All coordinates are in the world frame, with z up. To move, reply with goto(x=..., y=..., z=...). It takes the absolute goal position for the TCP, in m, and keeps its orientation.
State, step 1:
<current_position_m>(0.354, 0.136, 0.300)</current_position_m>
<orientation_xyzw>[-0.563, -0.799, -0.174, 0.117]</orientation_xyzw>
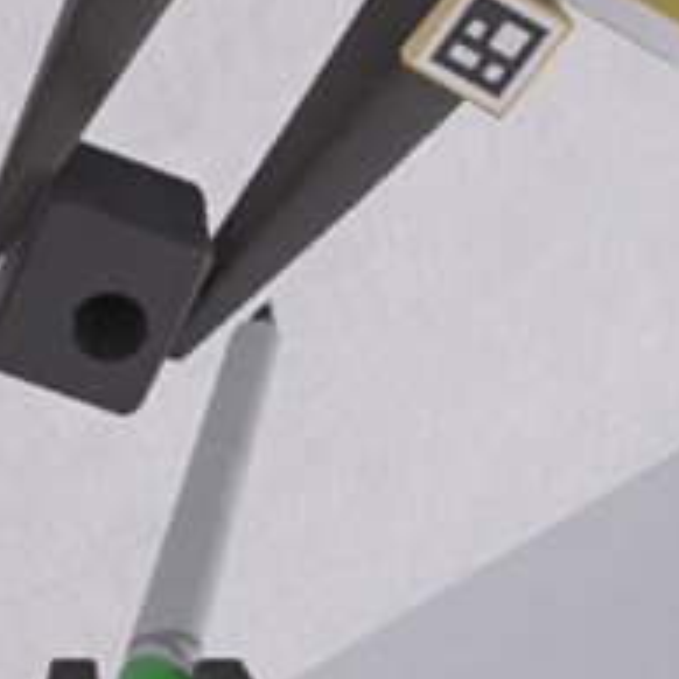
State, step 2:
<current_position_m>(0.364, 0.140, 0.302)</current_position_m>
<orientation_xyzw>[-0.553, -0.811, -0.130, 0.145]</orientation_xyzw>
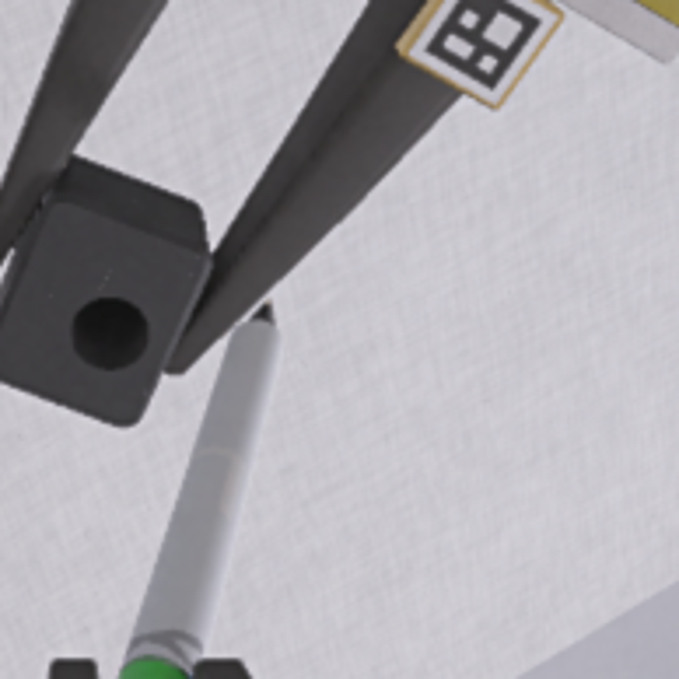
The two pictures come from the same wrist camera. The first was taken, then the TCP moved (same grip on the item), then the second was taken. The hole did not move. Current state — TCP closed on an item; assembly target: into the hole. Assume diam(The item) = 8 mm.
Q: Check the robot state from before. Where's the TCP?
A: (0.364, 0.140, 0.302)
